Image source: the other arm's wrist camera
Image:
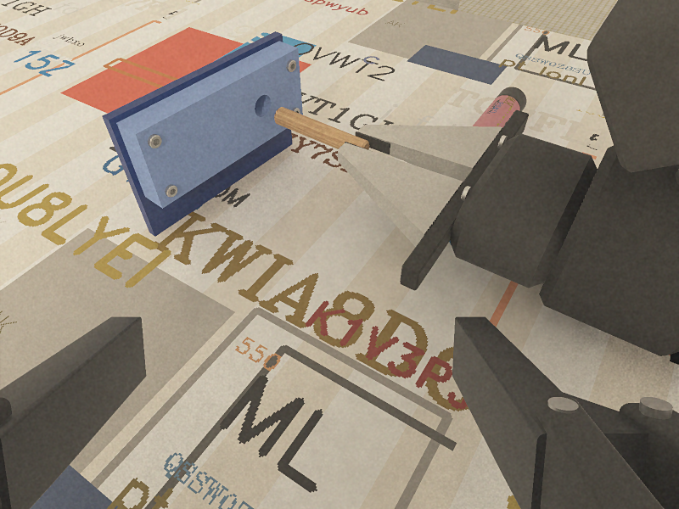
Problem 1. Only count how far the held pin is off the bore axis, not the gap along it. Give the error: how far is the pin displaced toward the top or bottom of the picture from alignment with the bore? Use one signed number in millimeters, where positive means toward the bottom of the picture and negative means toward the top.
+1 mm
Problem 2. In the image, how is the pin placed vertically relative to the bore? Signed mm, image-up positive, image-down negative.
-1 mm
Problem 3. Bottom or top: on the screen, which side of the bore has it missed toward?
bottom
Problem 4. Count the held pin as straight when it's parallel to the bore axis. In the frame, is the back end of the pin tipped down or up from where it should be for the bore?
up
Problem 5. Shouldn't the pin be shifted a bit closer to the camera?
Yes
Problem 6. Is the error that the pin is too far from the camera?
Yes
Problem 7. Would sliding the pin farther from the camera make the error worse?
Yes
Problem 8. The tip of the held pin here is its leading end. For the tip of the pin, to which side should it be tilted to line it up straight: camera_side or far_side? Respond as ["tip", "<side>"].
["tip", "far_side"]
